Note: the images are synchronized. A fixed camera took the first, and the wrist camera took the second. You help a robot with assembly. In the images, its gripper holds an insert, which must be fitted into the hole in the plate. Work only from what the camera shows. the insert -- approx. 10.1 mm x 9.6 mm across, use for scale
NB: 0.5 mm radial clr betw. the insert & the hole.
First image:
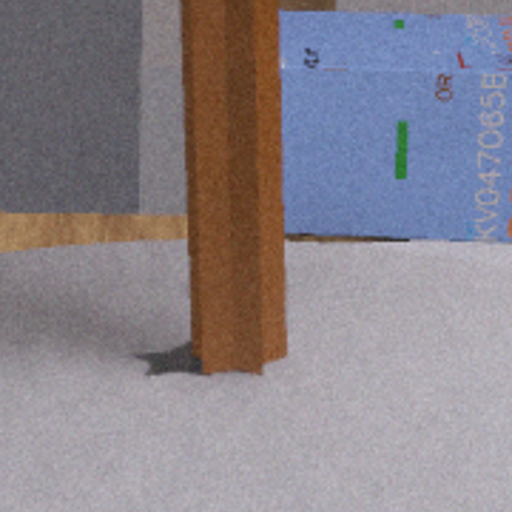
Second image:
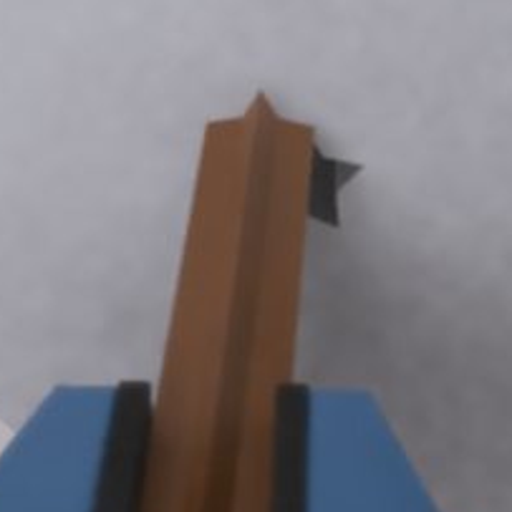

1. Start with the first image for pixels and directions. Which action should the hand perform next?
Shift the insert 5.7 mm left and 2.4 mm farther from the camera. Then guide it straight in.
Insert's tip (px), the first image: [237, 362]
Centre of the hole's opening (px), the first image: [183, 360]
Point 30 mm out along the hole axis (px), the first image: [164, 88]
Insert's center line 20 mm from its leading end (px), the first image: [232, 179]
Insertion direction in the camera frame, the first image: [0.09, 0.96, 0.27]
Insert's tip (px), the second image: [260, 138]
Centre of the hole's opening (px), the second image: [301, 182]
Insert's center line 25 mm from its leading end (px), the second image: [241, 284]
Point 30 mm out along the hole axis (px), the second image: [297, 365]
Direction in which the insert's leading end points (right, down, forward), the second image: [0.03, -0.59, 0.80]
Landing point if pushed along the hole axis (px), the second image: [260, 137]
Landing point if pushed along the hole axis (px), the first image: [237, 365]
